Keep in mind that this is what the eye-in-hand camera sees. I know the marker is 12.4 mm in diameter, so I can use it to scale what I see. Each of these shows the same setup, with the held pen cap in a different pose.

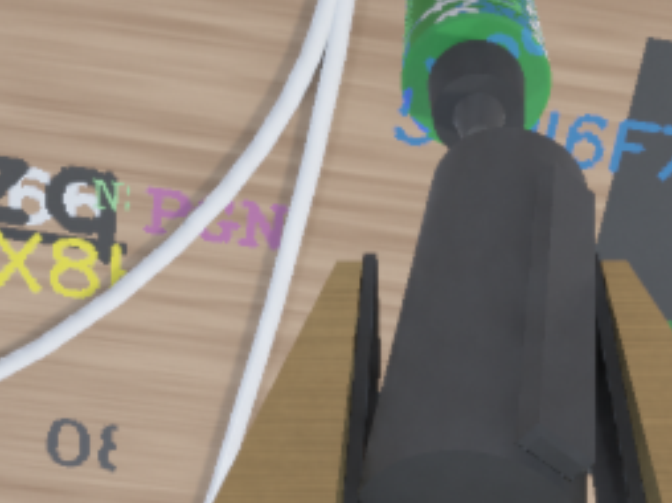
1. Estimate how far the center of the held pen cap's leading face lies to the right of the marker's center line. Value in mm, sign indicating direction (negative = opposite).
2

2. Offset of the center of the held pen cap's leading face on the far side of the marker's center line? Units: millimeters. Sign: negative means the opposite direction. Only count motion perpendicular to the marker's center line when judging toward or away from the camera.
1

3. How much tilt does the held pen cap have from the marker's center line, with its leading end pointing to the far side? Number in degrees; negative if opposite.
-2
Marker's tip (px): (480, 140)

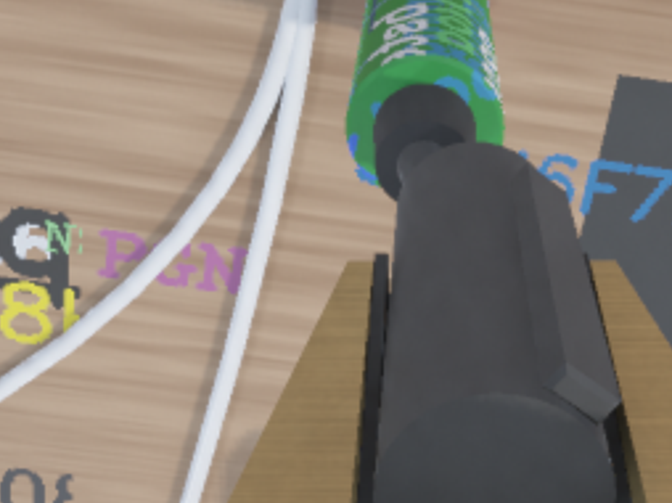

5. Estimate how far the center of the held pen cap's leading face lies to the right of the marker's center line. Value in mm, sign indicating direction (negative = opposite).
5

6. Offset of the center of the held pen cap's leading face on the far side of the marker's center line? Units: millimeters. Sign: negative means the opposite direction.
2

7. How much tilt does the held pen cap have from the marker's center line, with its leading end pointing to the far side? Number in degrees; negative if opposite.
3
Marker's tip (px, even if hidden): (423, 191)

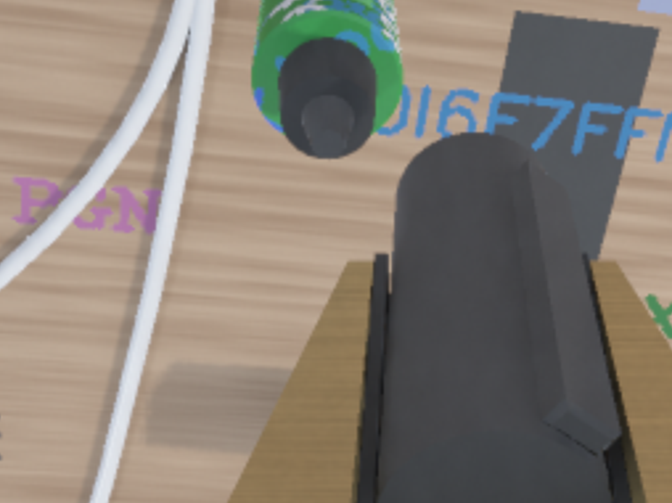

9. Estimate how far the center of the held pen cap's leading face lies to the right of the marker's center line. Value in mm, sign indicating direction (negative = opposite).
15

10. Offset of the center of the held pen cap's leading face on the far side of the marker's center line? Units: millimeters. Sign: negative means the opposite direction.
2

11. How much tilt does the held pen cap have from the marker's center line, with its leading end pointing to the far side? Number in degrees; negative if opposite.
4
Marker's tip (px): (327, 144)

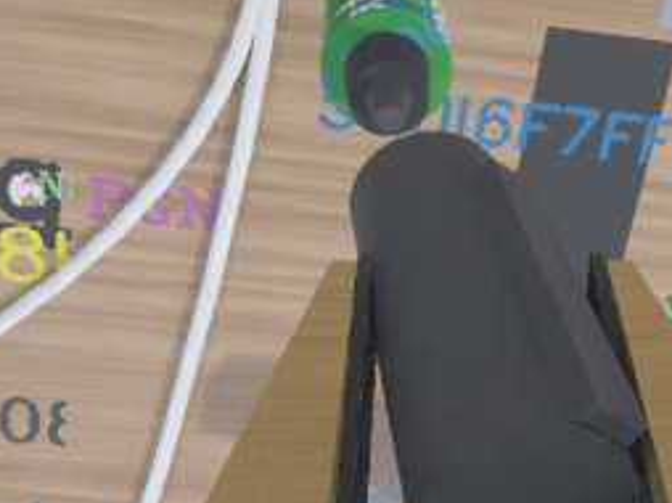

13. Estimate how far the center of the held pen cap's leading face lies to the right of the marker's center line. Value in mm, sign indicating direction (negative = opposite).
3

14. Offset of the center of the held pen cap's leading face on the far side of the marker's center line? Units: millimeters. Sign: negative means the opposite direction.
-4

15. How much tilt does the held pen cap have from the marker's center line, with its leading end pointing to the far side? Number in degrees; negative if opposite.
-1
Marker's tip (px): (390, 119)

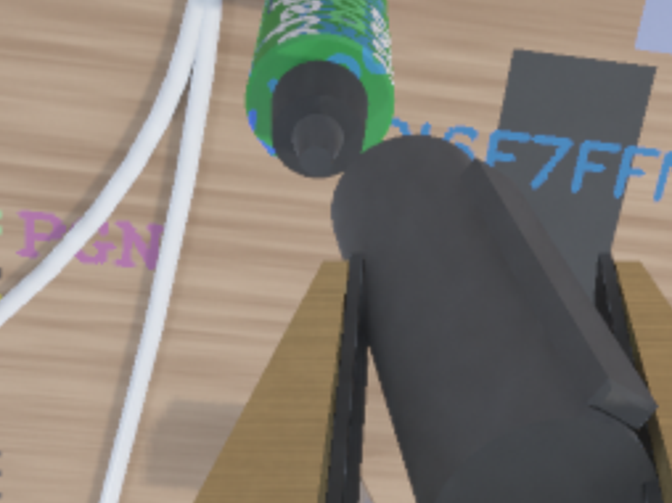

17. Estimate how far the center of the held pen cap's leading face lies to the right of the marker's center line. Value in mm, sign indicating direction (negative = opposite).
10

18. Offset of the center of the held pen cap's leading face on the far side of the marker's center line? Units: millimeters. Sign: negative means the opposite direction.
-1

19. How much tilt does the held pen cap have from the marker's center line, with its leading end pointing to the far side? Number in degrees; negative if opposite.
1
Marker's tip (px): (316, 161)

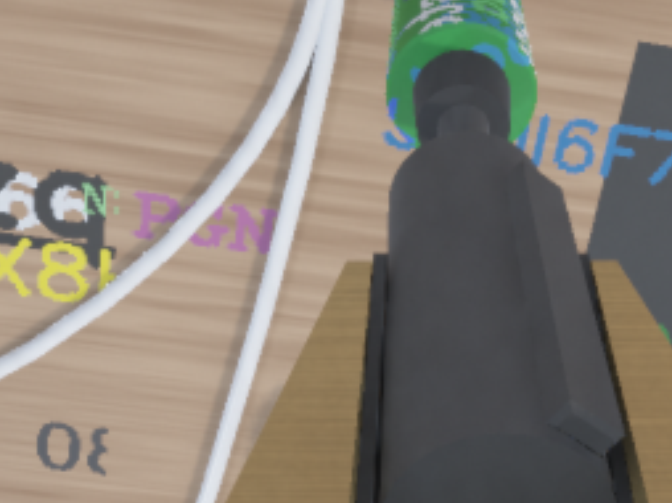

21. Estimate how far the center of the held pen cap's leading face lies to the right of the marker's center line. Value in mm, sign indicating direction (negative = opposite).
0

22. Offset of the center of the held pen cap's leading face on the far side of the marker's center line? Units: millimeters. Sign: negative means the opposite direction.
1

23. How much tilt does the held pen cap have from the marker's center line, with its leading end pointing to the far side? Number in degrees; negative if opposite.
0
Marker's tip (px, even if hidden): (464, 152)
